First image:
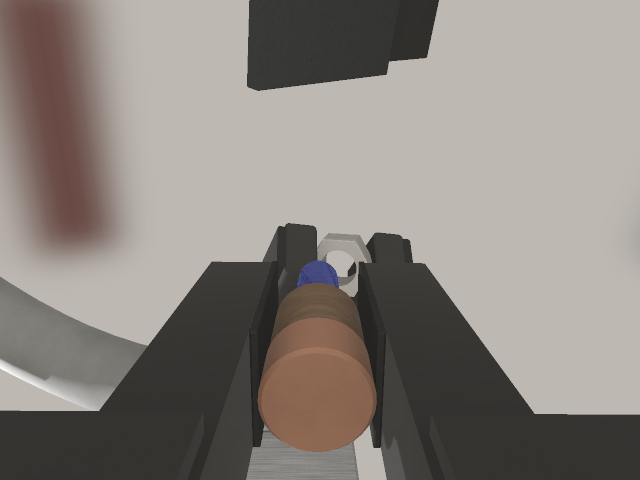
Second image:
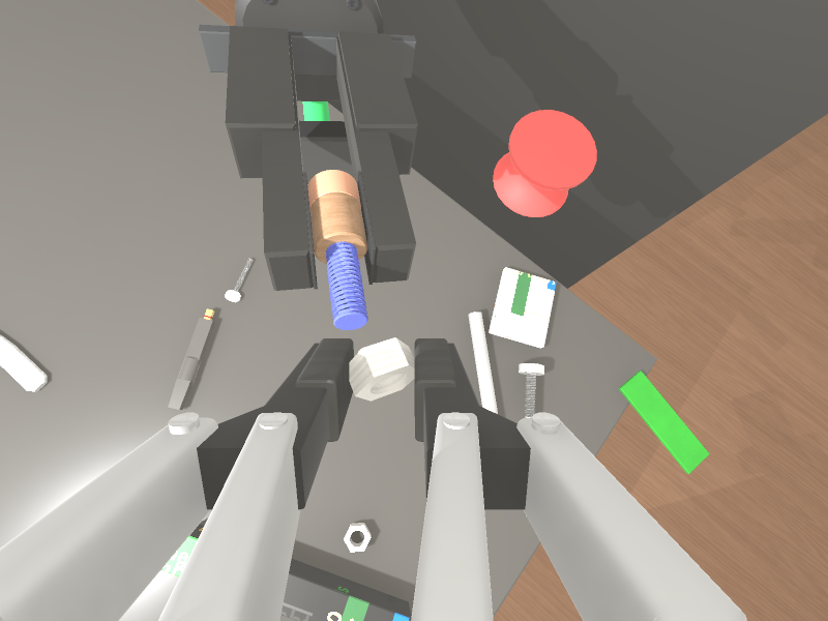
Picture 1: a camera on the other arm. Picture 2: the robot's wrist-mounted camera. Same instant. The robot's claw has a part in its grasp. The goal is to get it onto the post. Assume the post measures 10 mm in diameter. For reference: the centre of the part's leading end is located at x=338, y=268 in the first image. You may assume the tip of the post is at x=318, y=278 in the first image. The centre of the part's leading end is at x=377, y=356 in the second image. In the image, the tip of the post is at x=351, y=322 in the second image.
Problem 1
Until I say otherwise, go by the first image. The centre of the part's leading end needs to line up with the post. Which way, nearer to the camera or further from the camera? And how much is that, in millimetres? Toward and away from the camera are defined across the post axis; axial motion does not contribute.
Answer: 1.6 mm nearer
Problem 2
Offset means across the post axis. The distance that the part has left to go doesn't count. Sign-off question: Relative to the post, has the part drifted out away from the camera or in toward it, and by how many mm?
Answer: Out away from the camera, 1.6 mm
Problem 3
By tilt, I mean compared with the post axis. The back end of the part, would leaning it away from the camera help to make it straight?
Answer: No
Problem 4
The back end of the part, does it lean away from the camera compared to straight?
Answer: Yes
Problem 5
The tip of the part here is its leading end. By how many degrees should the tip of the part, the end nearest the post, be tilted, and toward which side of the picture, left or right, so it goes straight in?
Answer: 12.4° to the right
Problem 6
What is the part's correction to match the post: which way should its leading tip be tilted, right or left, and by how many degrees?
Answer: Right, 12.4 degrees
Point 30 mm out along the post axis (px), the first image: x=318, y=246
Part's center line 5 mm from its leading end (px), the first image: x=341, y=263
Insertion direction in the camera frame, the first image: [0.00, 0.25, -0.97]
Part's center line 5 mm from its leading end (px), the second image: x=383, y=372
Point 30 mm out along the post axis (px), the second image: x=365, y=428
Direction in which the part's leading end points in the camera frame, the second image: [-0.40, -0.80, 0.45]
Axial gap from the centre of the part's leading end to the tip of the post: 11.7 mm
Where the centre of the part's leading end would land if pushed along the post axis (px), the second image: x=370, y=318
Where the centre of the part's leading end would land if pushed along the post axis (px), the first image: x=340, y=282
